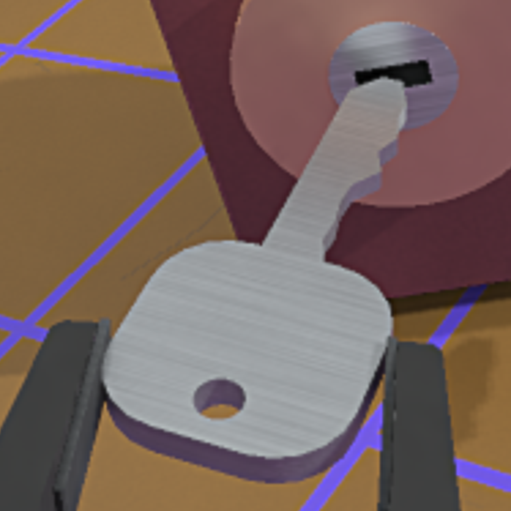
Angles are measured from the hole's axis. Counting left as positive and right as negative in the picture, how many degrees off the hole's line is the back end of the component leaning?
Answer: 16°

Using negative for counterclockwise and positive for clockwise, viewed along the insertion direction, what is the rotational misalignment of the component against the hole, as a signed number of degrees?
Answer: +16°

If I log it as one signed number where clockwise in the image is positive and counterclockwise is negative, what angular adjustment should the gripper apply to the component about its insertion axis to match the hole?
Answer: -16°

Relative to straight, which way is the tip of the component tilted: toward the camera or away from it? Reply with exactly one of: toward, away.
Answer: toward
